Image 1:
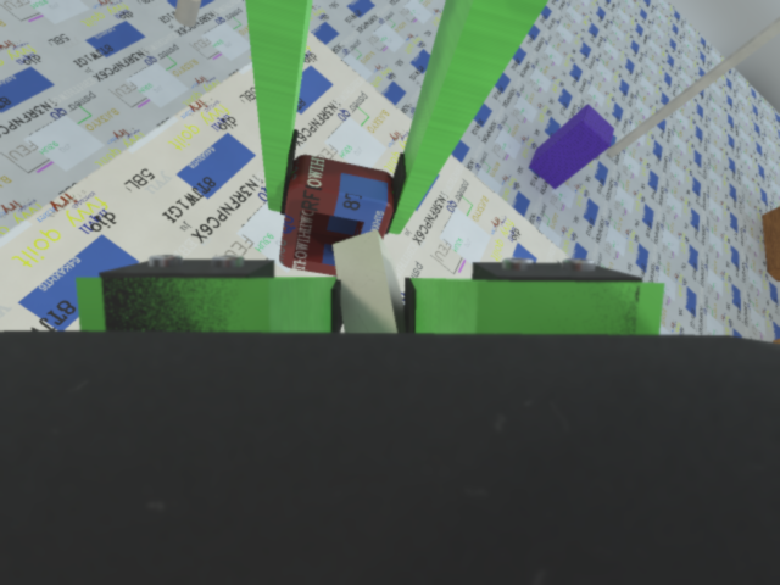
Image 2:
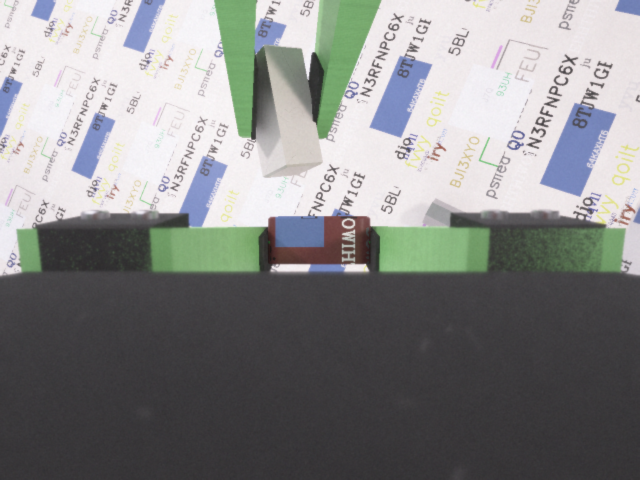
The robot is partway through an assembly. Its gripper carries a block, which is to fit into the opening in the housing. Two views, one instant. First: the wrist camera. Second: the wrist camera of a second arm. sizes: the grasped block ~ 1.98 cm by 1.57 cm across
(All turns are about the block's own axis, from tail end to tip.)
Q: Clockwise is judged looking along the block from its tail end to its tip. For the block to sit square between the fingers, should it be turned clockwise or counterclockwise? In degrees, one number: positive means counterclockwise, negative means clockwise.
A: -20

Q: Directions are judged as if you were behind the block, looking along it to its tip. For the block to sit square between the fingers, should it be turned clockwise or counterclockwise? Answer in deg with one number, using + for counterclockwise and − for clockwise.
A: -20

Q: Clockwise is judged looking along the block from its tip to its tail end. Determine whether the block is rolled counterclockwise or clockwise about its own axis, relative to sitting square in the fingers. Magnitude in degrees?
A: Clockwise, 20 deg

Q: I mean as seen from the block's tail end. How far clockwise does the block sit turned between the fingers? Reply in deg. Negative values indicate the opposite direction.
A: -20
